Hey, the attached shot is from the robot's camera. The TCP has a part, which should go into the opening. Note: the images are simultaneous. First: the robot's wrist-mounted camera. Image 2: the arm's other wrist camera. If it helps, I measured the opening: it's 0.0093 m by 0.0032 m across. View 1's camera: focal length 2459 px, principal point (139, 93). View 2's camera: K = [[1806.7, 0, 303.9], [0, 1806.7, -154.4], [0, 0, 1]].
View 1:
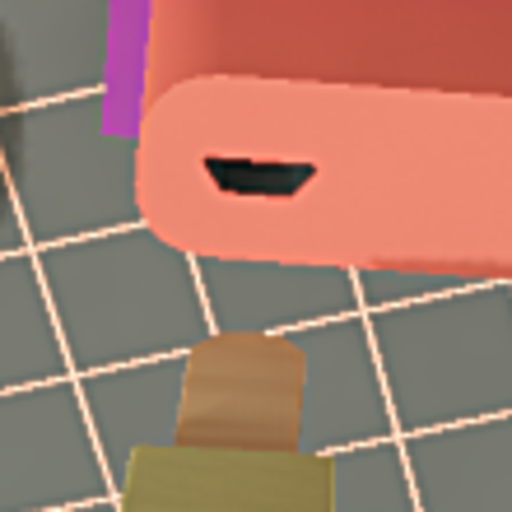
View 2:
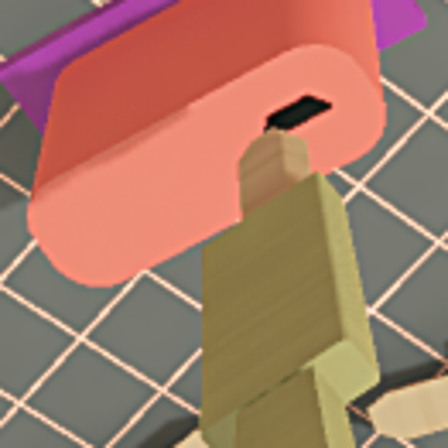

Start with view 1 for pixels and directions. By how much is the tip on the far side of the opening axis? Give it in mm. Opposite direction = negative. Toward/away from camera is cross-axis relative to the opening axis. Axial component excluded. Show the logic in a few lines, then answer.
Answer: View 1: tip at (250, 341), opening at (258, 178)
View 2: tip at (264, 139), opening at (293, 115)
Let g be the gap along the axis, d the offset away from view 1's camera, and s the offset to the right in view 1
s ≈ -0.7 mm
In view 1 it looks 12.4 mm out along the axis: 0.45 g + 0.89 d = 12.4
In view 2 it looks 2.4 mm out along the axis: 0.5 g - 0.71 d + 0.49 s = 2.4
Solving: g = 14.7 mm, d = 6.5 mm
So: 6.5
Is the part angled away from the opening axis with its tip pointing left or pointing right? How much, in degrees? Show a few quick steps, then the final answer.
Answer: Tip at (250, 341)
20 mm back along its center line: (231, 494)
If it were straight, that would be at (251, 488)
The difference has a component of 20.3 px left
At about 14.49 px/mm, that's 20.3 / 14.49 = 1.4 mm
Its rear end leans asin(1.4 / 20) = 4° that way, so its tip points right
So: 4° right
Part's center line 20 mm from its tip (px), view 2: (274, 236)
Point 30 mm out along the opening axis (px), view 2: (298, 267)
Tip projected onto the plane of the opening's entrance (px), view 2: (264, 72)
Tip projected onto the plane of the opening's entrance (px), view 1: (250, 249)
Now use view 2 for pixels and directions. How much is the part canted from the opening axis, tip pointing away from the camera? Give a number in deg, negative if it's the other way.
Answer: 4
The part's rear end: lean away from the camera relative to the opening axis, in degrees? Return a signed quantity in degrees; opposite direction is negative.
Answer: -4
